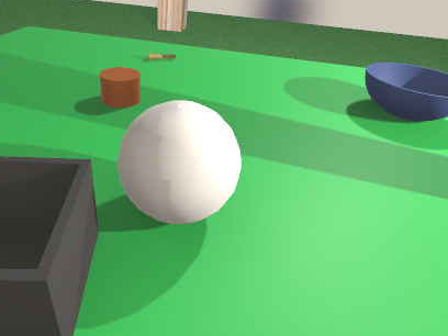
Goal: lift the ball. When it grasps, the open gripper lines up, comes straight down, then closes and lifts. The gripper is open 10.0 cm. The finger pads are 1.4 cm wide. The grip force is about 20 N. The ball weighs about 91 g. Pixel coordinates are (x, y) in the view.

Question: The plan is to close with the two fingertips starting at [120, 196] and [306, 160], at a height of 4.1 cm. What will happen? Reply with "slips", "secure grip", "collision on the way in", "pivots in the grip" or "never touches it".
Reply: slips
